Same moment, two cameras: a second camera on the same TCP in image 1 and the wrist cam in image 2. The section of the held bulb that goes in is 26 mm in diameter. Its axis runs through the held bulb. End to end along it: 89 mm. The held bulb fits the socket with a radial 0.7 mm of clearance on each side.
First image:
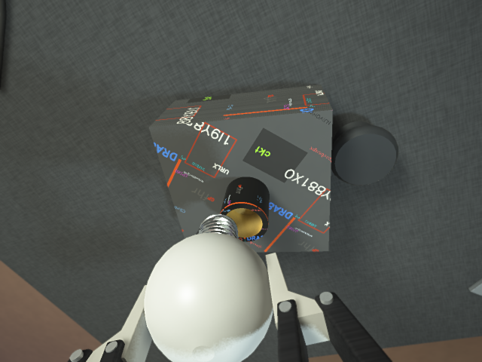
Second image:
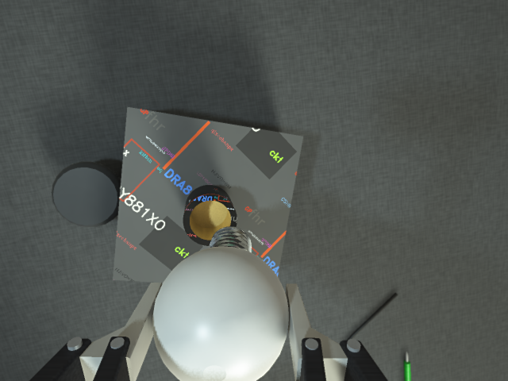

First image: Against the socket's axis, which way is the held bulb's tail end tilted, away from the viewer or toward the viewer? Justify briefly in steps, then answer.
Leading end at [218, 230]
50 mm back along its center line: [212, 282]
If it were straight, that would be at [202, 296]
The difference has a component of 13.6 px toward the viewer
At about 1.23 px/mm, that's 13.6 / 1.23 = 11.1 mm
Its tail end leans asin(11.1 / 50) = 13° that way, so its leading end points away from the viewer
=> toward
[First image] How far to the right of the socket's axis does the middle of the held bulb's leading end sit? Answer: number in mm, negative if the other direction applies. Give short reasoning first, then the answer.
Leading end at [218, 230], socket at [243, 223]
Gap along the axis ≈ 16.4 mm
Pushed straight in, it lands at [222, 214]
Its miss has a component of 21.6 px to the left
Scale that way ≈ 1.4 px/mm
Offset = 21.6 / 1.4 = 15.4 mm
=> -15.4
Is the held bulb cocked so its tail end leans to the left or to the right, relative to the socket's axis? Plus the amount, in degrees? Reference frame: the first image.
right, 4°
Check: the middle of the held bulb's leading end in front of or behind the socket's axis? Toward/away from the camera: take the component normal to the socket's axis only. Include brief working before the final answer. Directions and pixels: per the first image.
The first image: leading end at [218, 230], socket at [243, 223]
The second image: leading end at [231, 243], socket at [210, 220]
Let g be the gap along the axis, d the offset away from the first image's camera, and s the offset to the right in the first image
s ≈ -15.4 mm
In the first image it looks 7.0 mm out along the axis: 0.66 g + 0.75 d + 0.04 s = 7.0
In the second image it looks 16.1 mm out along the axis: 0.29 g - 0.81 d - 0.51 s = 16.1
Solving: g = 16.4 mm, d = -4.3 mm
=> in front
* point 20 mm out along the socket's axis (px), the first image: [240, 243]
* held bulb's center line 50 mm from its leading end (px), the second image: [224, 298]
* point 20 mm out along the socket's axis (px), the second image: [211, 230]
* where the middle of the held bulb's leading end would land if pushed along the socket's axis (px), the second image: [228, 234]
